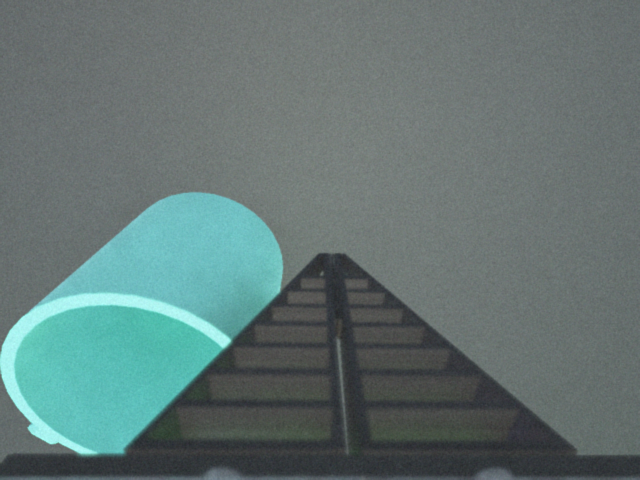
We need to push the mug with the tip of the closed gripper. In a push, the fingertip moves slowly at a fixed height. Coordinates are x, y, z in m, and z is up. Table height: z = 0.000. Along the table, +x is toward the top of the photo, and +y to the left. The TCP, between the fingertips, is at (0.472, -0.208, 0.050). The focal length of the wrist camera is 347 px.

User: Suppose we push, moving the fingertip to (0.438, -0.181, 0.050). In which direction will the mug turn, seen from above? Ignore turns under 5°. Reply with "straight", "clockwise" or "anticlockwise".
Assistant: clockwise

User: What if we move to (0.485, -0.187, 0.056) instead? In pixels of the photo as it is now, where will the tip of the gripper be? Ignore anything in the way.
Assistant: (259, 231)
